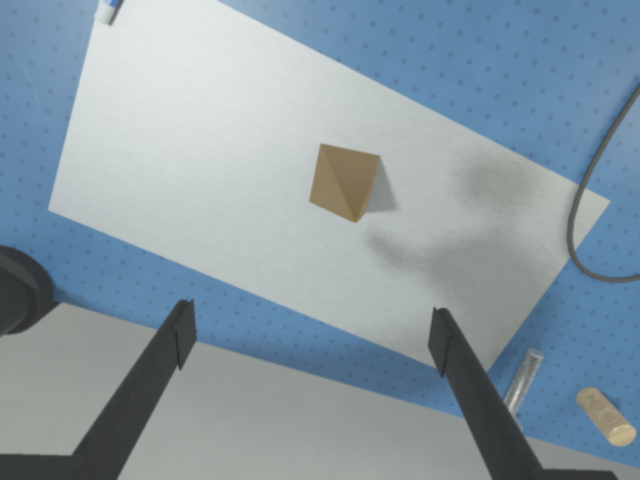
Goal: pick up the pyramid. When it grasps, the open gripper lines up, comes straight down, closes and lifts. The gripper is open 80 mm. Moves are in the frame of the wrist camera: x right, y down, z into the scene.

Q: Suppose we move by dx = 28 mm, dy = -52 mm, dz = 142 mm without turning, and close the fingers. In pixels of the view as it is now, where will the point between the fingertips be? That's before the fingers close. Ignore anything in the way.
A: [357, 206]

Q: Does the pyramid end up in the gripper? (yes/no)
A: yes
